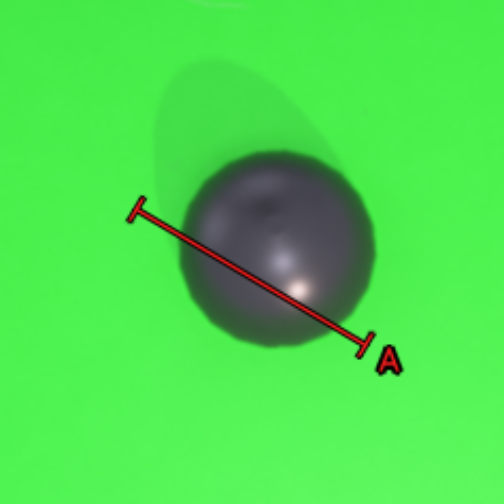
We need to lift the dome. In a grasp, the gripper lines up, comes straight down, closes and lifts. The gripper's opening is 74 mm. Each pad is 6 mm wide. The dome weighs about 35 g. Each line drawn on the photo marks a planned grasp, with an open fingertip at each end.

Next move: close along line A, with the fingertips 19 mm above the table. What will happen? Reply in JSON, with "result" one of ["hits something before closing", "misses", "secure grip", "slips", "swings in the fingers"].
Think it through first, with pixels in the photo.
Open fingertips: (136, 209) and (365, 345)
Way in: clear.
The fingers overlap it by 10 mm from their tips.
They meet a corner or a slope.
That's too steep for friction to hold.
Answer: {"result": "slips"}
